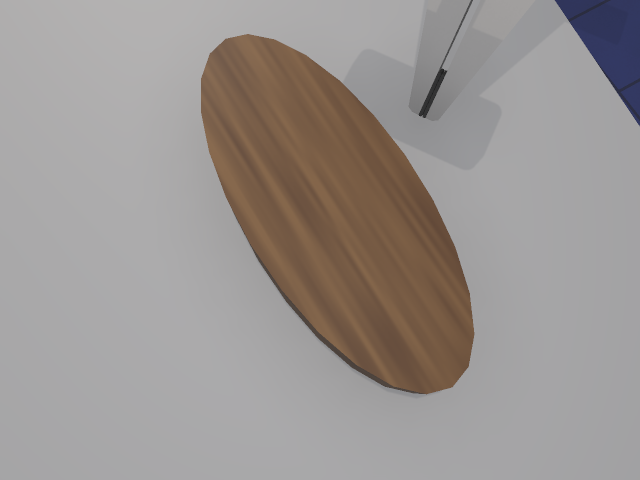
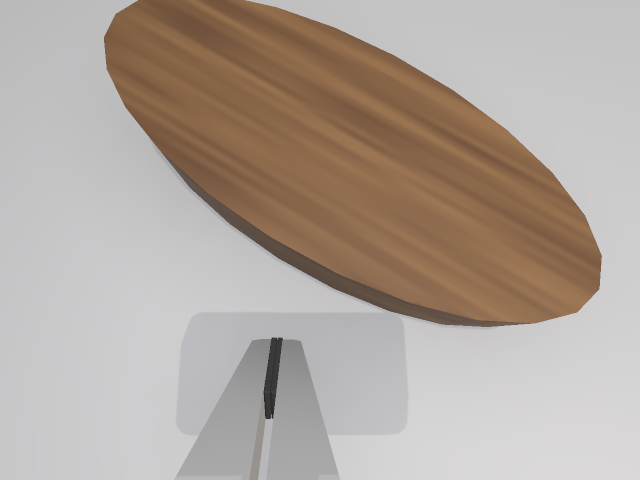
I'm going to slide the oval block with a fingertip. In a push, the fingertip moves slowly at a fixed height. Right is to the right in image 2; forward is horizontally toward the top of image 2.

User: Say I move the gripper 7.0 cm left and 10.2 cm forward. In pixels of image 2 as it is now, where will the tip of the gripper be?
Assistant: (91, 57)

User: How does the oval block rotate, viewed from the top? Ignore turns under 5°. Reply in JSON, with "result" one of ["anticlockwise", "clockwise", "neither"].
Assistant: {"result": "neither"}
